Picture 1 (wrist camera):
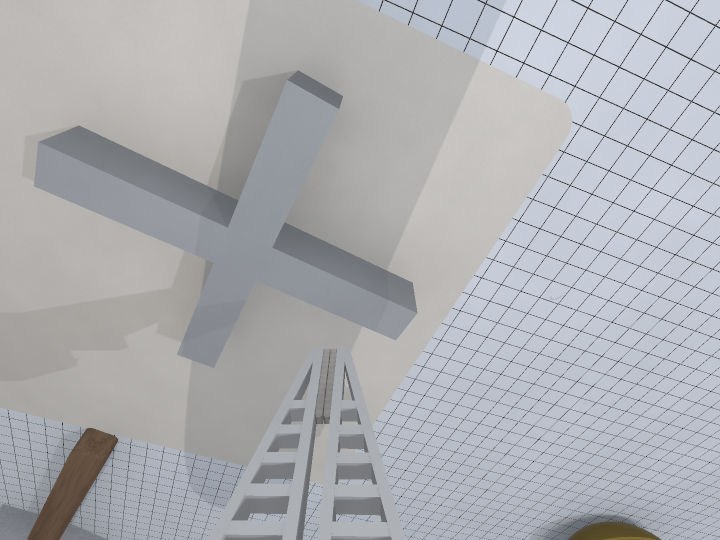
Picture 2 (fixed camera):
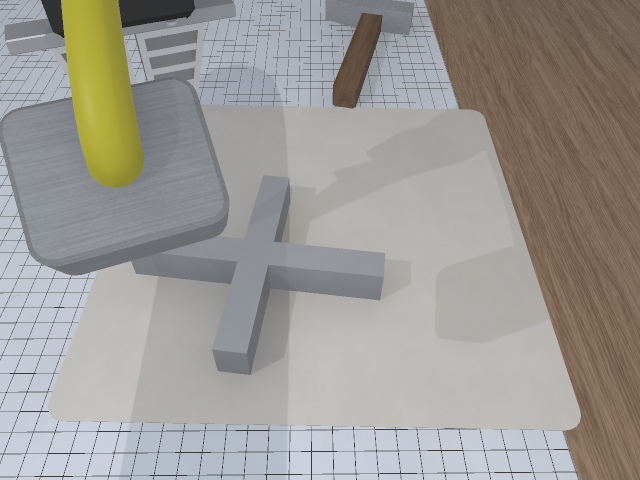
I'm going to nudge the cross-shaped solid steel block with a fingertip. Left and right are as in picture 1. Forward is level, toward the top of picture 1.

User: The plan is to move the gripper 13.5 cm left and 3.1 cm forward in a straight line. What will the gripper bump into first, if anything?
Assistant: Nothing
